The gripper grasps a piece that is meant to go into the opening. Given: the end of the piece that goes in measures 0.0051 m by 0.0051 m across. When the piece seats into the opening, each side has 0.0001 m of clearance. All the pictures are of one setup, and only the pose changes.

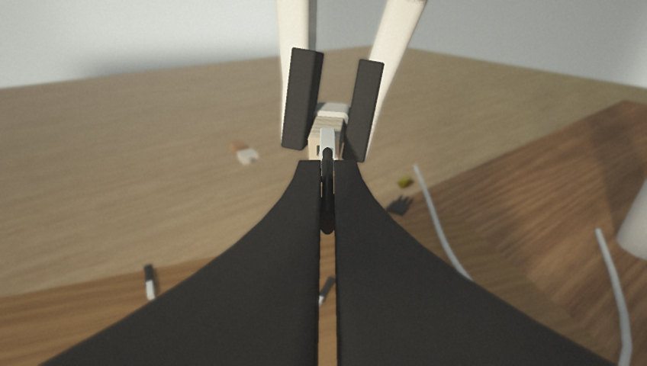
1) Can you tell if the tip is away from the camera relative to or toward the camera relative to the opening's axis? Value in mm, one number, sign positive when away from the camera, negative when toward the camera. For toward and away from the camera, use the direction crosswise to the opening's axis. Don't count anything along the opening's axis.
-10.1

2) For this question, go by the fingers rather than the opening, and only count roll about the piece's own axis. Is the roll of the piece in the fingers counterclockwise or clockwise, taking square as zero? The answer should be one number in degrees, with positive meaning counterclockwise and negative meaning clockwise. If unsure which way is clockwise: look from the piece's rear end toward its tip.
0.0

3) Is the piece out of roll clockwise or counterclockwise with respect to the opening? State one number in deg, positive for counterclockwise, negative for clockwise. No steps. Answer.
0.0

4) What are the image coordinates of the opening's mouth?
[323, 151]

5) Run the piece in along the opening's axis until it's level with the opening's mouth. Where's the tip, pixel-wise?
[328, 129]

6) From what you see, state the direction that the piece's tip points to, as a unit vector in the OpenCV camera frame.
[0.00, -0.64, 0.77]

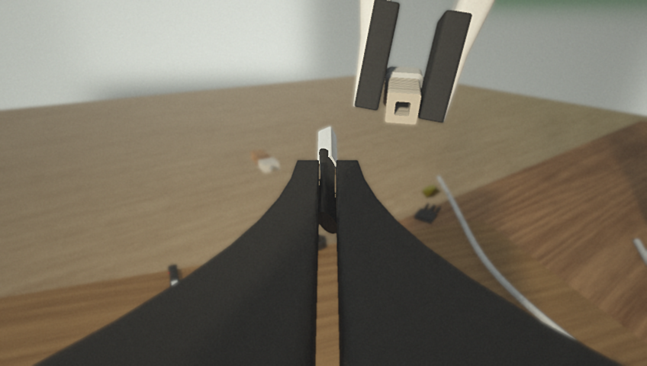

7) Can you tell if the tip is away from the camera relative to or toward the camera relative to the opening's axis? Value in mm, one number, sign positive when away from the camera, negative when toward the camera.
8.6

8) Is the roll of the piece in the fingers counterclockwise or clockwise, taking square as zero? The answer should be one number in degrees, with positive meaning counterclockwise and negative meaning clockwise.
26.1

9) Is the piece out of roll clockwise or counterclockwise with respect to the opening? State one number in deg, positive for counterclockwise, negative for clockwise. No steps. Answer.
26.1

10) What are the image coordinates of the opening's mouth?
[402, 108]

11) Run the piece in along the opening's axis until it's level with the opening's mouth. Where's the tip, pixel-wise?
[333, 118]

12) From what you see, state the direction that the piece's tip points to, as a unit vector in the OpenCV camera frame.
[0.00, -0.64, 0.77]

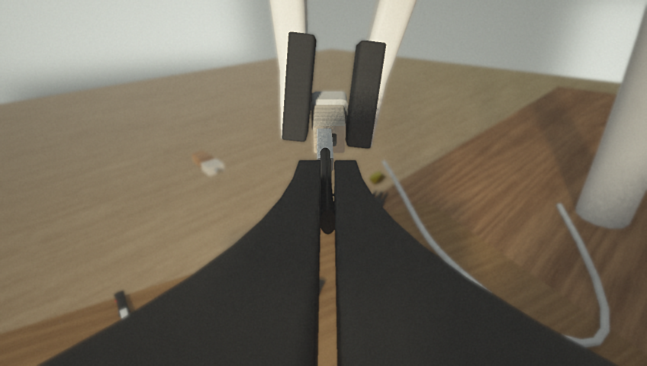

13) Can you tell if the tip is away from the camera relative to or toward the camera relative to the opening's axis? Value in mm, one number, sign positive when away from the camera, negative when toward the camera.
-3.1

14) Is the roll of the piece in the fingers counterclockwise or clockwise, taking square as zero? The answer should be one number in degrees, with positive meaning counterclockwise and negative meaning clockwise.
0.0

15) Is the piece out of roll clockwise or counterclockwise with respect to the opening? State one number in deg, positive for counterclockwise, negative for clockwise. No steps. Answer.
0.0

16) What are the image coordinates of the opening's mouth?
[329, 139]

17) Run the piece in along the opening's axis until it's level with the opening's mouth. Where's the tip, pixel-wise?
[324, 132]

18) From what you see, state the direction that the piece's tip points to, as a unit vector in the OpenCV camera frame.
[-0.03, -0.63, 0.77]

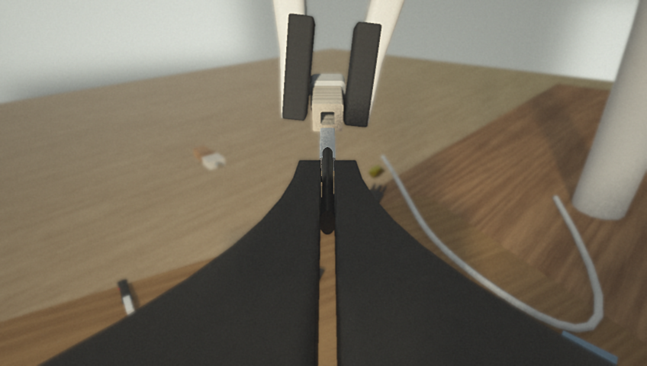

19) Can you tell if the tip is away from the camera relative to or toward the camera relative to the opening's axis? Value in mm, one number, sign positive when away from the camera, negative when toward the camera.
0.0

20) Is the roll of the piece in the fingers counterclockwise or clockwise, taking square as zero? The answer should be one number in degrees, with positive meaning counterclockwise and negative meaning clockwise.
0.0

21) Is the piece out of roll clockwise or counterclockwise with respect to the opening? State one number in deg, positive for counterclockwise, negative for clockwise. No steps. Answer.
0.0

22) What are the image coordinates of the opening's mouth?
[327, 118]

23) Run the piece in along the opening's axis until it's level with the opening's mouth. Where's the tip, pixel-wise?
[327, 118]

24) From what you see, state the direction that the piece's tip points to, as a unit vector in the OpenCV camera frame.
[0.00, -0.64, 0.77]

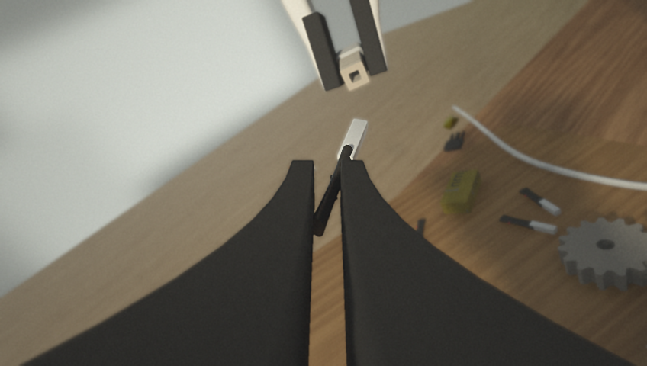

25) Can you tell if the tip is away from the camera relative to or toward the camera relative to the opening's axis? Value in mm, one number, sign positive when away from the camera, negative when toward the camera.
-9.3

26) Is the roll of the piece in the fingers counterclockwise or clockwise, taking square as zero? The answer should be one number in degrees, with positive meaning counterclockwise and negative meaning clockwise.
1.7

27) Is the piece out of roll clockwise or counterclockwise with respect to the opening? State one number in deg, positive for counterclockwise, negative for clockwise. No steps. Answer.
-26.1

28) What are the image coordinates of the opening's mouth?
[355, 76]

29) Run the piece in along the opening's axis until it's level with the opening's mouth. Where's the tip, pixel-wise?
[350, 58]

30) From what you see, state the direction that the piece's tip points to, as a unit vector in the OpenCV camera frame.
[0.32, -0.73, 0.61]

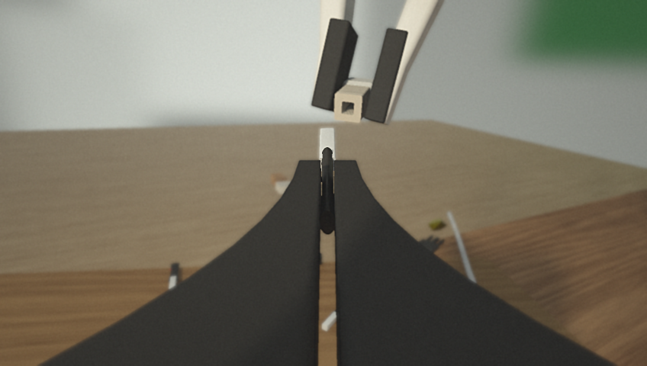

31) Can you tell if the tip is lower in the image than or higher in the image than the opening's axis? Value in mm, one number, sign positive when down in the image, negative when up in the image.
1.2

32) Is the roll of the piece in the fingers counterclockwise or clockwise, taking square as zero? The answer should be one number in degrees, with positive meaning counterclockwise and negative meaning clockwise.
1.5

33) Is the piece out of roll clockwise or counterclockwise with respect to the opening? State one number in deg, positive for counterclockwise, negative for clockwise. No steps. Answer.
1.5

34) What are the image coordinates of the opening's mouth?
[347, 108]

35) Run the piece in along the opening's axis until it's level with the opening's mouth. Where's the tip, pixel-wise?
[347, 111]

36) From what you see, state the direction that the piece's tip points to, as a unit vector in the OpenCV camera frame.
[0.00, -0.64, 0.77]

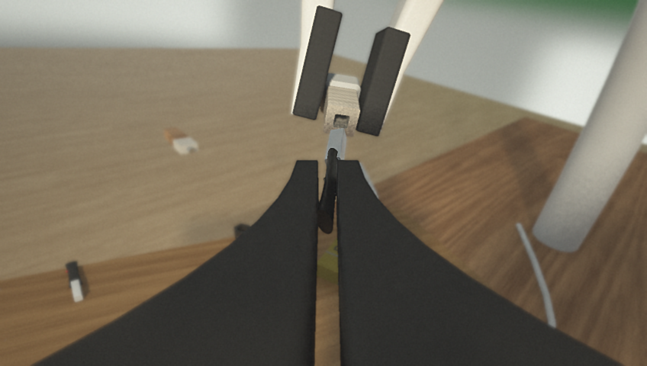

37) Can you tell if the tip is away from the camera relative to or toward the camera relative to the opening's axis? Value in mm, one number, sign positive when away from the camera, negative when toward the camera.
2.4

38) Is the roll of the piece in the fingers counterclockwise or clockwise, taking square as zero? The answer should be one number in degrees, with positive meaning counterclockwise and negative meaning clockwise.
14.1

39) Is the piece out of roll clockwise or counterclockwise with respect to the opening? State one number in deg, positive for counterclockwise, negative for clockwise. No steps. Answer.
23.5

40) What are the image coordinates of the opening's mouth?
[341, 121]

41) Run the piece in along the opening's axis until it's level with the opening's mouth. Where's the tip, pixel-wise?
[338, 127]

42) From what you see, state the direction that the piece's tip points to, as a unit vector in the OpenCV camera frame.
[0.11, -0.63, 0.77]

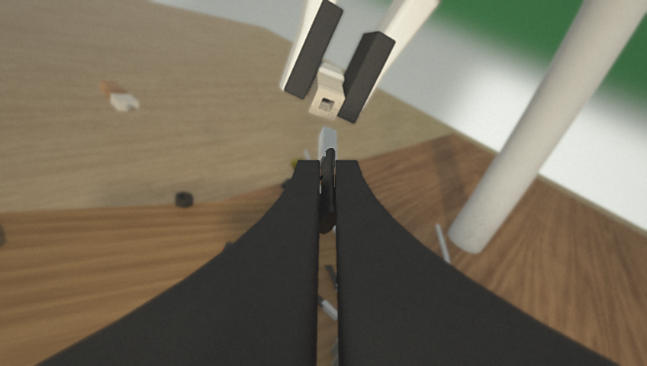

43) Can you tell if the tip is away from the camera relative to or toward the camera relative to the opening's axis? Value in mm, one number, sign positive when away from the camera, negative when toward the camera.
-1.5

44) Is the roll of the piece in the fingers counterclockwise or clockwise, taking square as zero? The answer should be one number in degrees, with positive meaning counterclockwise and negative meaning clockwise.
-20.7

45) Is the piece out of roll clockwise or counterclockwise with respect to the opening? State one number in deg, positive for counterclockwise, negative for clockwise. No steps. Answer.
2.1

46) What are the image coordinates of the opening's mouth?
[326, 105]

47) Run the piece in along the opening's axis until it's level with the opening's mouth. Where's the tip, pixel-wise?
[323, 101]

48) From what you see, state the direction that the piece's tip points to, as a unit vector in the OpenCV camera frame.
[0.00, -0.64, 0.77]
